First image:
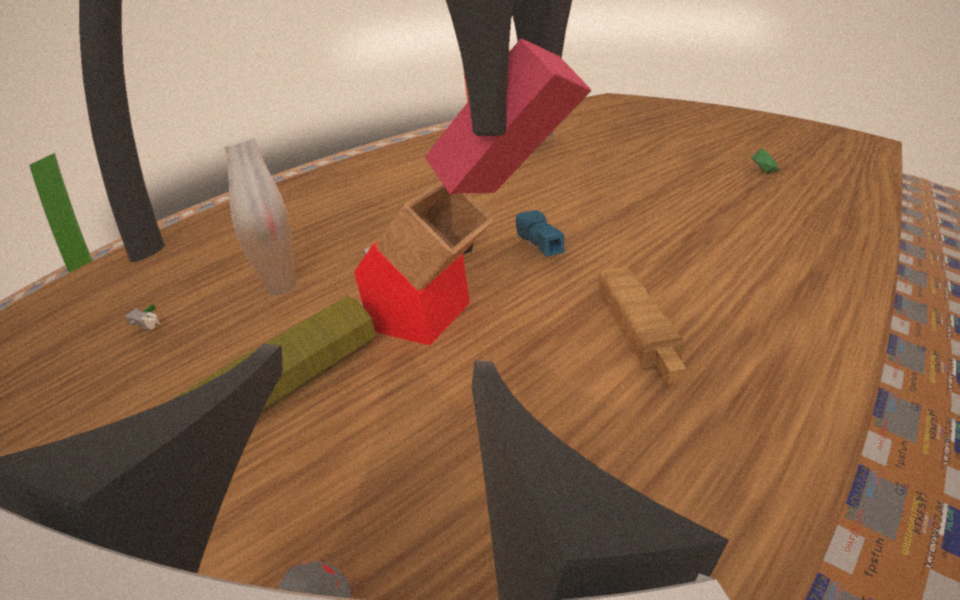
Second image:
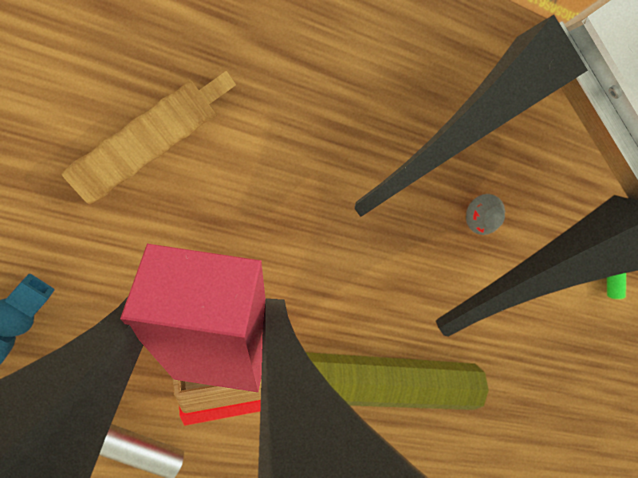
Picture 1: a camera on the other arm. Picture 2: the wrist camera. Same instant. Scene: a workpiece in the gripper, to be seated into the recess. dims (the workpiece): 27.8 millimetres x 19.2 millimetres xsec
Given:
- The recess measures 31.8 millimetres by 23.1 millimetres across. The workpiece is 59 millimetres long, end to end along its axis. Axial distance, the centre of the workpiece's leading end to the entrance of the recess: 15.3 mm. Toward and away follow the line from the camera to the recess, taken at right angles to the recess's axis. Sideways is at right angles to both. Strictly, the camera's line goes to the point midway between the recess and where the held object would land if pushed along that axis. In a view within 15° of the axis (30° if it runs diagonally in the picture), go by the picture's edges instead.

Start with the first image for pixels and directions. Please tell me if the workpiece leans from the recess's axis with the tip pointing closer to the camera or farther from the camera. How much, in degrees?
5.4° closer
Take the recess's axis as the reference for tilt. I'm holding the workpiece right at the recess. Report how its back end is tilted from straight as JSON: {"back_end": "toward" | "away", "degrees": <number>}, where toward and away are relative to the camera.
{"back_end": "away", "degrees": 5.4}
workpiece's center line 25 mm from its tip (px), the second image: (213, 334)
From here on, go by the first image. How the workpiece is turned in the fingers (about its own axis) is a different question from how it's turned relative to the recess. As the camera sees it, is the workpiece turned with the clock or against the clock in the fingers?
with
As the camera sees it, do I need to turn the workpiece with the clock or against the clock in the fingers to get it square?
against
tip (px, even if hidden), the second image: (223, 357)
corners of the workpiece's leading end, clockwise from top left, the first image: (425, 158), (469, 161), (492, 193), (449, 193)
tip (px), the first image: (460, 176)
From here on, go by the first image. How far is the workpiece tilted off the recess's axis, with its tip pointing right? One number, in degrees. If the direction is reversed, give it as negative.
-0.7
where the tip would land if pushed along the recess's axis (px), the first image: (440, 200)
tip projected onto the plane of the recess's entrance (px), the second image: (224, 369)
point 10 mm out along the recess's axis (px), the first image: (464, 197)
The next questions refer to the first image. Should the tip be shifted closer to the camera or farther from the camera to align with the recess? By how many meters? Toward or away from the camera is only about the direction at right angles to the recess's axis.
0.0016 m closer
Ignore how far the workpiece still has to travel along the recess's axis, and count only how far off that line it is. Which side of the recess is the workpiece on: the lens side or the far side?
the far side
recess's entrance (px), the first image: (452, 212)
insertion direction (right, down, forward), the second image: [-0.15, 0.50, 0.85]
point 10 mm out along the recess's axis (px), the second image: (222, 342)
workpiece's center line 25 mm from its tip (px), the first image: (498, 131)
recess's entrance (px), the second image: (222, 350)
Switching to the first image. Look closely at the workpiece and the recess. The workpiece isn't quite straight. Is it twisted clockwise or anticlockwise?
clockwise
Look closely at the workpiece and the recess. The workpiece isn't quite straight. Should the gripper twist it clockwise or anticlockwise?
anticlockwise
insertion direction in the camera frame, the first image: [-0.55, 0.50, 0.67]
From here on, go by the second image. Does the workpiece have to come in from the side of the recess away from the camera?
No
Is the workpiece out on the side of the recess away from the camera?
No
